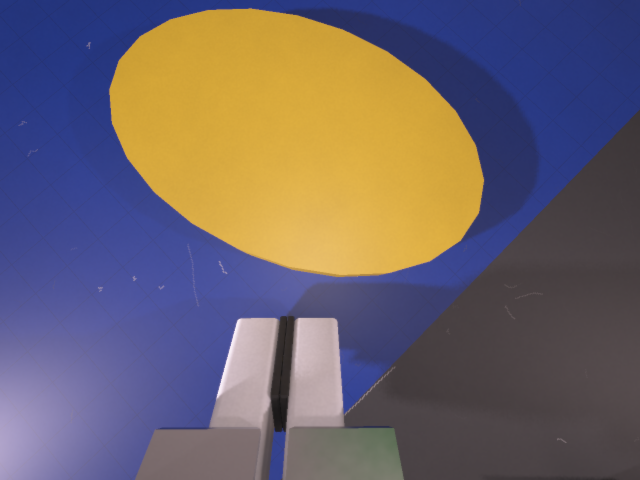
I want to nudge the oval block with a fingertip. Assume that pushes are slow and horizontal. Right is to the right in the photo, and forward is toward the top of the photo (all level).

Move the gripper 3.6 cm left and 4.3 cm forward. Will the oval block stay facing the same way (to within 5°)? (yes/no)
no
